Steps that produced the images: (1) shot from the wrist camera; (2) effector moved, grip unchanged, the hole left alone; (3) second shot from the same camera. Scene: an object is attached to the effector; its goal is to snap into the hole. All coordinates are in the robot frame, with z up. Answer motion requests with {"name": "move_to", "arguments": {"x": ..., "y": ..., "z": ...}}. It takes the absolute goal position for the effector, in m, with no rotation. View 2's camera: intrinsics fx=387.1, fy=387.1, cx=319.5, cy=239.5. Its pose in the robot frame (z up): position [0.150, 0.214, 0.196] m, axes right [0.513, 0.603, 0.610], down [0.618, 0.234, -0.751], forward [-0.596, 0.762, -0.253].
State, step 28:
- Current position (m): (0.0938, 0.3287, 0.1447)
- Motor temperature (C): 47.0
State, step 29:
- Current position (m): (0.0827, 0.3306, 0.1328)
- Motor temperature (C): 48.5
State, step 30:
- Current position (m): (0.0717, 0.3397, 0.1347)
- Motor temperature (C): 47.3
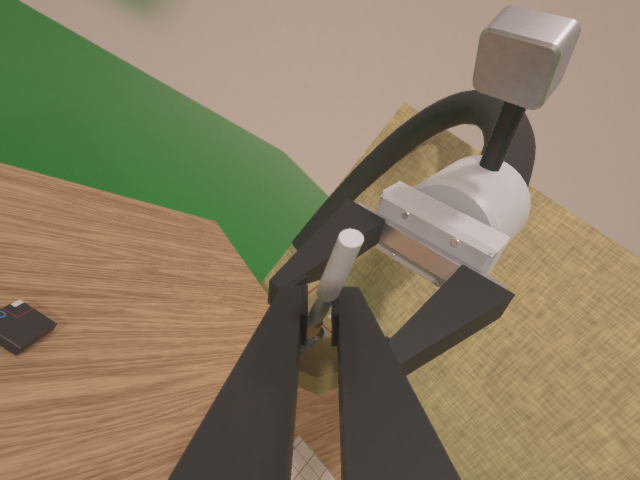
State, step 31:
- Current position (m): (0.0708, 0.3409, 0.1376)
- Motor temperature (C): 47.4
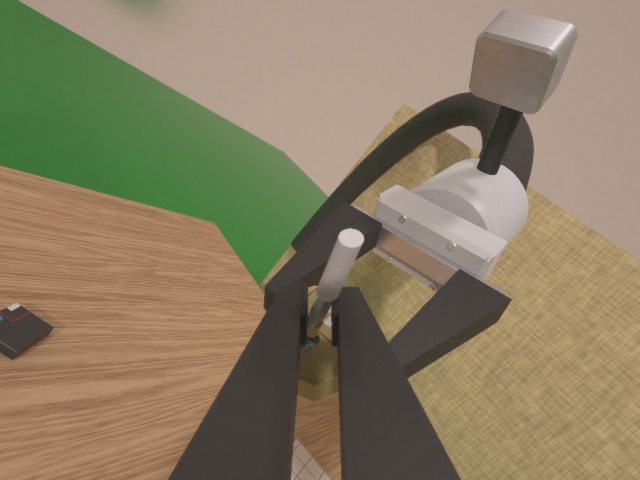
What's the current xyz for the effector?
(0.0708, 0.3409, 0.1376)

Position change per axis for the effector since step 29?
(-0.0119, 0.0103, 0.0048)

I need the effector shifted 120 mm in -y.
{"name": "move_to", "arguments": {"x": 0.0708, "y": 0.2209, "z": 0.1376}}
